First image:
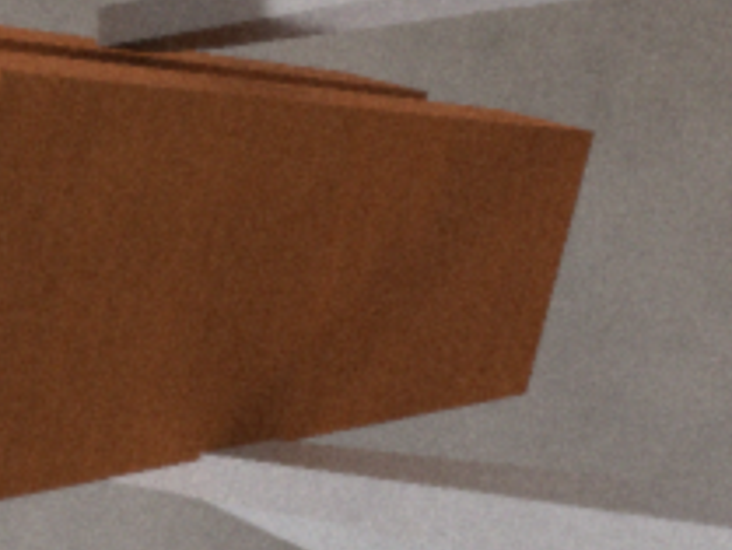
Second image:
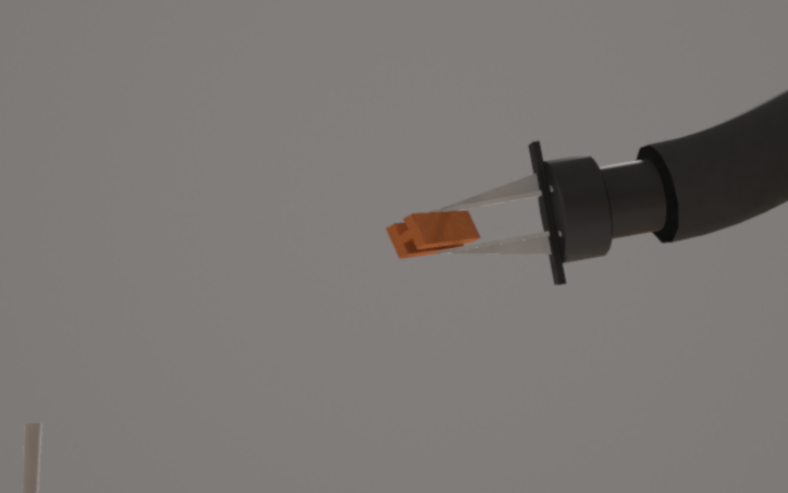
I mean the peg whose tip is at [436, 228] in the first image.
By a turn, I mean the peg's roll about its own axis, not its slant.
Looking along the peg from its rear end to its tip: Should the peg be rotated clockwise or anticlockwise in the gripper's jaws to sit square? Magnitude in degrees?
16° anticlockwise
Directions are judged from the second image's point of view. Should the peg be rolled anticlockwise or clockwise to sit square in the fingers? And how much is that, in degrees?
16° clockwise
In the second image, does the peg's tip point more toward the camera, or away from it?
Toward
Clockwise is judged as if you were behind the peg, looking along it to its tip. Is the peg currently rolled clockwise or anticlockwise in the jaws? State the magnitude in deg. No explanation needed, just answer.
16° clockwise
